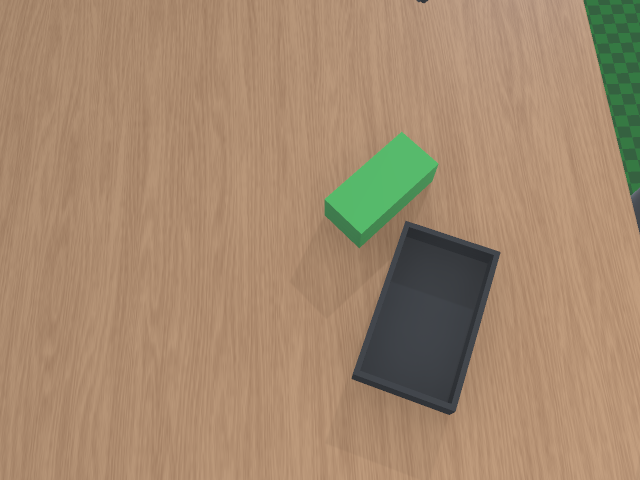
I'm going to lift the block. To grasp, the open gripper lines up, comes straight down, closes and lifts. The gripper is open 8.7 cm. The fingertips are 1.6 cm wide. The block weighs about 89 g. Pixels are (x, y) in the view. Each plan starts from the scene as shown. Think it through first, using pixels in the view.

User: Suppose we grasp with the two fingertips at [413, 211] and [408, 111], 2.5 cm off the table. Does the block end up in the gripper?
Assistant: Way in: clear.
The fingers overlap it by 0.5 cm from their tips.
They meet a corner or a slope.
That's too steep for friction to hold.
Answer: No

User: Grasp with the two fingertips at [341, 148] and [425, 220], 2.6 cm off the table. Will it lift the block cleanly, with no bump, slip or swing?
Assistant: Way in: clear.
The fingers overlap it by 0.4 cm from their tips.
Width at the pads: 3.8 cm
Once gripped, the pads press on it head-on.
Weight: about 89 g
Center of mass: [380, 189], 0.0 cm horizontally from the middle of where it's gripped
The pads can hold that.
Answer: Yes

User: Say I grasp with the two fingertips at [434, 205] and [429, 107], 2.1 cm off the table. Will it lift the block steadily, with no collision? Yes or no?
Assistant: Way in: clear.
The fingers overlap it by 0.9 cm from their tips.
They only catch its edge, so the first finger pushes it aside.
Answer: No
